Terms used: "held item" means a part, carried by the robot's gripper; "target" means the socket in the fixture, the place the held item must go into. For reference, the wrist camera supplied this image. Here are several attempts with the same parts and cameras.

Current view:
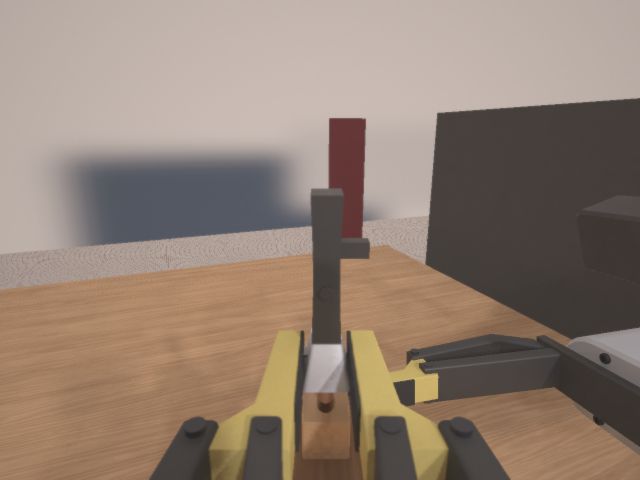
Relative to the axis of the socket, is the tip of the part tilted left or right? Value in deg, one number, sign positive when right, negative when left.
0

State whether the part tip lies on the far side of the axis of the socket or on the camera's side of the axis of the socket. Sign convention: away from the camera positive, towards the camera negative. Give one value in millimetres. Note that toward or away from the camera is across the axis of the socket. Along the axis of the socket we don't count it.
0.0

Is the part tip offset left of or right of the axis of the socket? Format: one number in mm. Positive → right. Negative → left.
0.0

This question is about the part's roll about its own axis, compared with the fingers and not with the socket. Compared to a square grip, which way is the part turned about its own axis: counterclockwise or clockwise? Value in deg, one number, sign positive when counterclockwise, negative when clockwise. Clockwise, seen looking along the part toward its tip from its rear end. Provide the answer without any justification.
0

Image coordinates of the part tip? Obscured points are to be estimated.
(325, 394)

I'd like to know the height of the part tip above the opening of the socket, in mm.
2.9

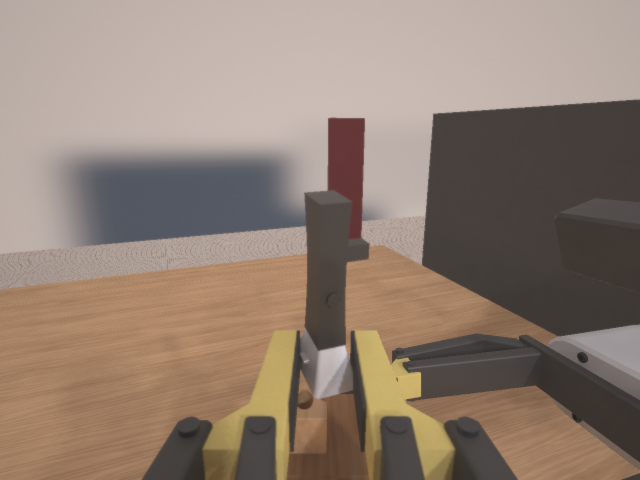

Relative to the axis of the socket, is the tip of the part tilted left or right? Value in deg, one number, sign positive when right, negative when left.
-1

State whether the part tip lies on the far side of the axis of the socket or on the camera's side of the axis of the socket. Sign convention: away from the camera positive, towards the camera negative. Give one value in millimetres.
-3.0

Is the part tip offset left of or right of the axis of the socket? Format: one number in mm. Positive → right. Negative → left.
6.4

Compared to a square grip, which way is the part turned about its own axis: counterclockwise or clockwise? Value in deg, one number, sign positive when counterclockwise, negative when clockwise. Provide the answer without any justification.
20

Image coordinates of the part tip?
(323, 392)

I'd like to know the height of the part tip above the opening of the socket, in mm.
4.9
